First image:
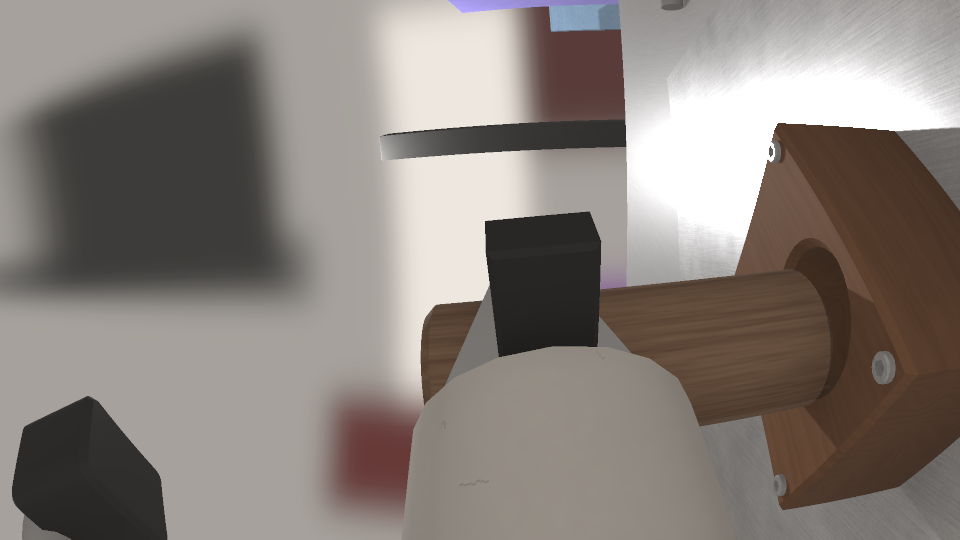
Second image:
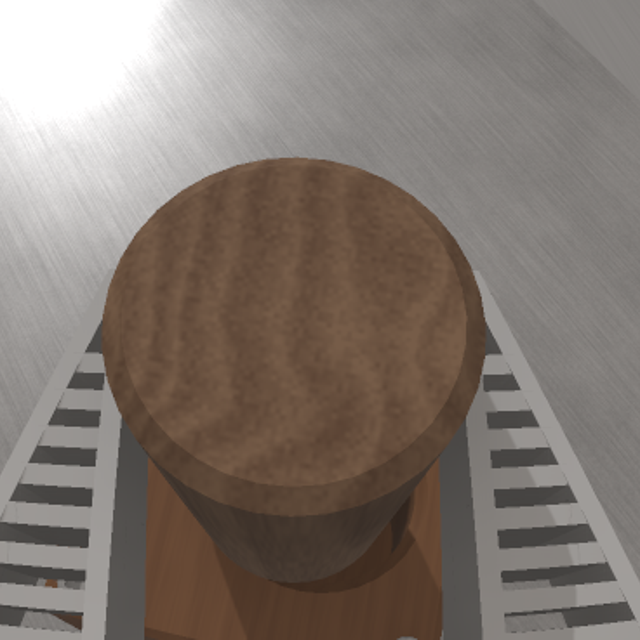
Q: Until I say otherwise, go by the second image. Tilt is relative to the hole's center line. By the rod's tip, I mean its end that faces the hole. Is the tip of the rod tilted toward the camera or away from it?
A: away
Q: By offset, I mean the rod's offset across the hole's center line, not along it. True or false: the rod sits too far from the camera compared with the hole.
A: False
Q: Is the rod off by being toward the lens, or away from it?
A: Toward the lens, 1.2 mm.
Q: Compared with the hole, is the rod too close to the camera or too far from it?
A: Too close
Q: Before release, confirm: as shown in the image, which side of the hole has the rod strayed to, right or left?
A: Left
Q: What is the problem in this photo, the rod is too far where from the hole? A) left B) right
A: A
